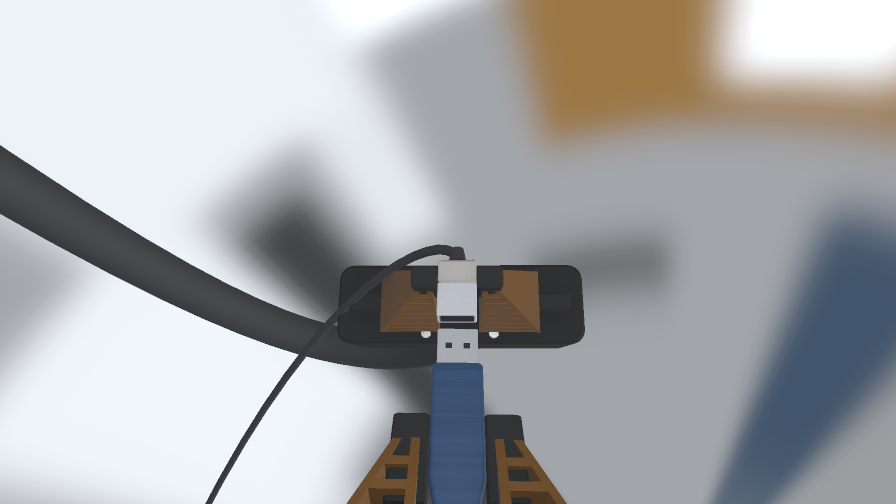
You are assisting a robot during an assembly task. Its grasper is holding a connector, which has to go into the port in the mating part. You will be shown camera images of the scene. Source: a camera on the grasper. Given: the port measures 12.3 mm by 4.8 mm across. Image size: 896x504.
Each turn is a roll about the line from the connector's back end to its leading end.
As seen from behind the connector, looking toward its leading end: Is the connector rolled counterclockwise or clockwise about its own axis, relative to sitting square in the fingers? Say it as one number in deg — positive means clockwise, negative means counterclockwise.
0
